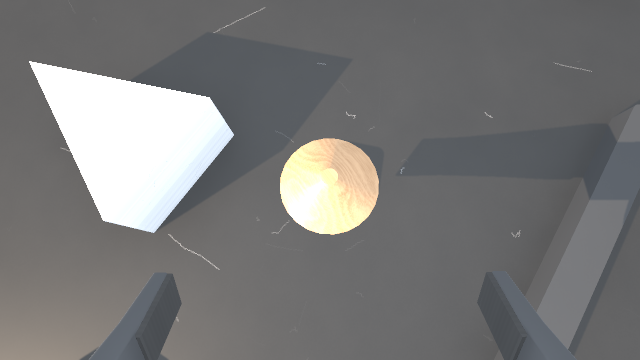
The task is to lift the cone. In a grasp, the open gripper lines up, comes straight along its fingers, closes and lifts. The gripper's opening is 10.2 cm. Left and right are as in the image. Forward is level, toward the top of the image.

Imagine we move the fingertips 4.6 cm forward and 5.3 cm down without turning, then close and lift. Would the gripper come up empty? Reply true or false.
true
